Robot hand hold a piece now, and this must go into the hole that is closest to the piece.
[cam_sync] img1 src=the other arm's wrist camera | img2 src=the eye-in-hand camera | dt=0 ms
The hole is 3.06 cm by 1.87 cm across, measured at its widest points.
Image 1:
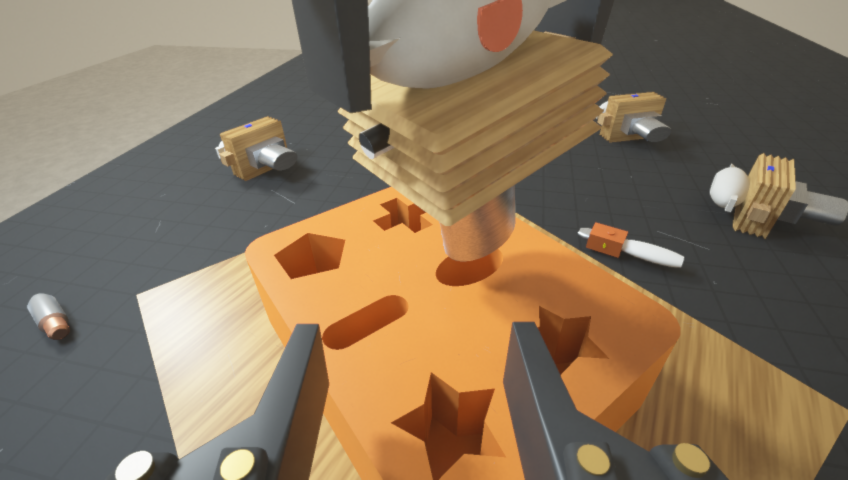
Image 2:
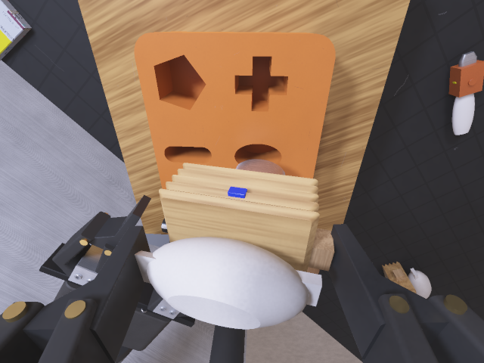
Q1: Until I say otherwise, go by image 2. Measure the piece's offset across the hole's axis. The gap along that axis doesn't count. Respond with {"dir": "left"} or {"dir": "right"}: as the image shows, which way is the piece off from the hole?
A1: {"dir": "right"}

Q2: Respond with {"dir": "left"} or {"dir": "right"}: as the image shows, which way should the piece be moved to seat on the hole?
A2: {"dir": "left"}

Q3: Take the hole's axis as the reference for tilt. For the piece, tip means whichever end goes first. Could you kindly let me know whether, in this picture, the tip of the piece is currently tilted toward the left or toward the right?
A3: The tip is tilted toward the right.

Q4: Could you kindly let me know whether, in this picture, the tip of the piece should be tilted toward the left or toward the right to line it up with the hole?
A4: The tip should be tilted toward the left.

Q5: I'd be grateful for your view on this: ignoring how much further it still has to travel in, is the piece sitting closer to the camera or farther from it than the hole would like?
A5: farther

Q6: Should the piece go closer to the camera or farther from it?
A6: Closer
